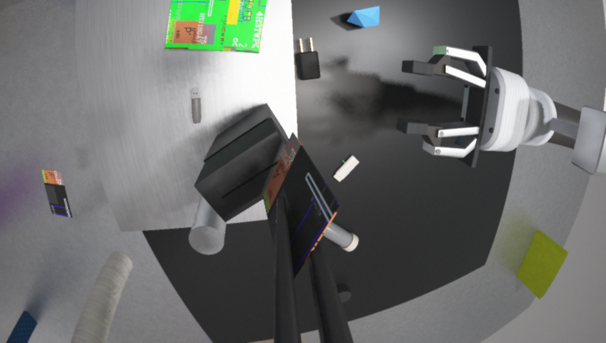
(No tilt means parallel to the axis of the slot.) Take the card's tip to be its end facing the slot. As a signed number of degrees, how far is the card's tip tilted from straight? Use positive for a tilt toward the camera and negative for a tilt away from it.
+6°
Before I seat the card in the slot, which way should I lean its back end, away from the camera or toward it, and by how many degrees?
Toward the camera, by 6 degrees.
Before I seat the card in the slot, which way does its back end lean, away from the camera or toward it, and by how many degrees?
Away from the camera, by 6 degrees.
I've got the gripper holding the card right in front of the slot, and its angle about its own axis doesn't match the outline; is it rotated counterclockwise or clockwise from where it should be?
It's rotated 35° counterclockwise from where it should be.
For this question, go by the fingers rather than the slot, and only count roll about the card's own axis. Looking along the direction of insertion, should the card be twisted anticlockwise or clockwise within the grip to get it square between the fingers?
anticlockwise
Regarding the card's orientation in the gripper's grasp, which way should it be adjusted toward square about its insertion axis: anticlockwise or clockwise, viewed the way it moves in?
Anticlockwise
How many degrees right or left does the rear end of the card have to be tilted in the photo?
4° left.
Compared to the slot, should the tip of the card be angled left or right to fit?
Right.
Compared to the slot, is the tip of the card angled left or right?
Left.
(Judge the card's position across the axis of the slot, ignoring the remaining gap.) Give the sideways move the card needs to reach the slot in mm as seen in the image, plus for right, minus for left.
-20.1 mm
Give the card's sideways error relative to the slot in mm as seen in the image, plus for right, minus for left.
+20.1 mm
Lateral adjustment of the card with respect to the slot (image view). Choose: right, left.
Left
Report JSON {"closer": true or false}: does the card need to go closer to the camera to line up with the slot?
{"closer": false}
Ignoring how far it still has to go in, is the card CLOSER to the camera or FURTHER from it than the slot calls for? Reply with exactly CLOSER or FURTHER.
CLOSER
